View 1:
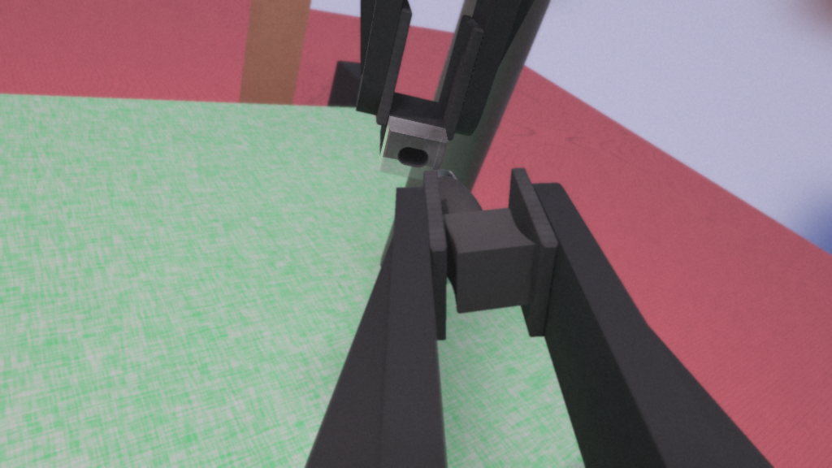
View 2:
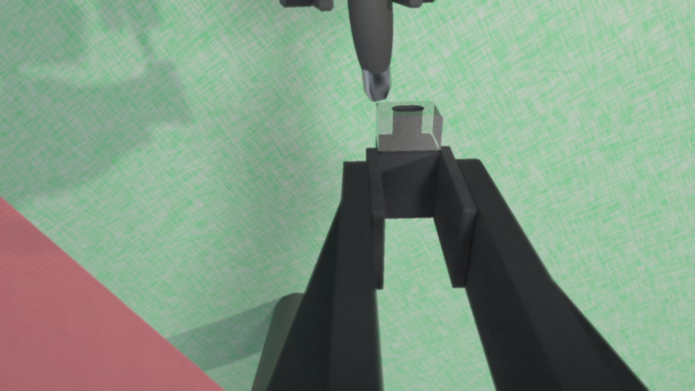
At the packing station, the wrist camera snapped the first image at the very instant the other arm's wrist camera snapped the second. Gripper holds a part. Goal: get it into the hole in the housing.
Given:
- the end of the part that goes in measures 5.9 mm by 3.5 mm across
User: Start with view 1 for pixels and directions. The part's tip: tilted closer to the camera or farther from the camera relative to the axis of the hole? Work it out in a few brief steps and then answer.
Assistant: Tip at (438, 174)
30 mm back along its center line: (475, 241)
If it were straight, that would be at (452, 258)
The difference has a component of 12.4 px closer to the camera
At about 4.81 px/mm, that's 12.4 / 4.81 = 2.6 mm
Its rear end leans asin(2.6 / 30) = 5° that way, so its tip points farther from the camera
Answer: Farther

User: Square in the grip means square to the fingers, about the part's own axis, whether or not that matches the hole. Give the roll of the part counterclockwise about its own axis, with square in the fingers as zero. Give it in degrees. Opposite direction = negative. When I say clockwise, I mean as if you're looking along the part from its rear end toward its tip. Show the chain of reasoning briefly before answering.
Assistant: Across its tip, its midline runs from (430, 175) to (446, 173)
Square in the fingers, that would run from (430, 174) to (446, 173)
So it's rolled about 0°
Answer: 0

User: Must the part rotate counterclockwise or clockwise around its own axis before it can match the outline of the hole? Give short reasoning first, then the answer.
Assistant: Across its tip, its midline runs from (430, 175) to (446, 173)
Matched to the hole, that would run from (430, 172) to (445, 175)
So it's rolled about 15° counterclockwise
Answer: Clockwise

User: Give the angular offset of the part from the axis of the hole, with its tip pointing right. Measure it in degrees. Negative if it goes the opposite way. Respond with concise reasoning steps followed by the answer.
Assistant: Tip at (438, 174)
30 mm back along its center line: (475, 241)
If it were straight, that would be at (452, 258)
The difference has a component of 25.0 px right
At about 6.01 px/mm, that's 25.0 / 6.01 = 4.2 mm
Its rear end leans asin(4.2 / 30) = 8° that way, so its tip points left
Answer: -8

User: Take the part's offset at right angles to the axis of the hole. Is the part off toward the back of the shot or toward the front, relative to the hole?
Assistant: Toward the back

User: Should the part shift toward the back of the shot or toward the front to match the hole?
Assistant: Toward the front
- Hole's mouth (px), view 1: (413, 157)
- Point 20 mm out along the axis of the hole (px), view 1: (417, 206)
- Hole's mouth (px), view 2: (407, 108)
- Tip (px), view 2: (378, 98)
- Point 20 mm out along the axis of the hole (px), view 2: (412, 2)
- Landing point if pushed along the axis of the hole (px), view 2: (378, 106)
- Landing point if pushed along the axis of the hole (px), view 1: (437, 170)

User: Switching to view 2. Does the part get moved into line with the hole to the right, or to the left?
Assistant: right

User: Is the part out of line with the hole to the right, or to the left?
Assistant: left
